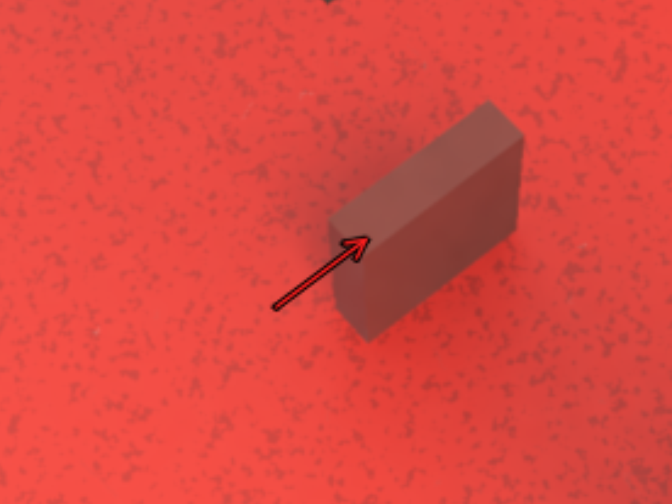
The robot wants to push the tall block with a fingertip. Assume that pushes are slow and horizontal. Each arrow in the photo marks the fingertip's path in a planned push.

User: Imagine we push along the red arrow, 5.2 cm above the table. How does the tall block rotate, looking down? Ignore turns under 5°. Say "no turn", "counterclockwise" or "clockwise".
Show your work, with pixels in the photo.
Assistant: The push goes from [275, 307] to [365, 239].
In the photo, it goes mostly right.
The center of mass is at [427, 224]. Projected to the push's height, it's at [427, 195].
The push's line passes through the center of mass.
Pushing right, through the center of mass, slides it with almost no turn.
Answer: no turn
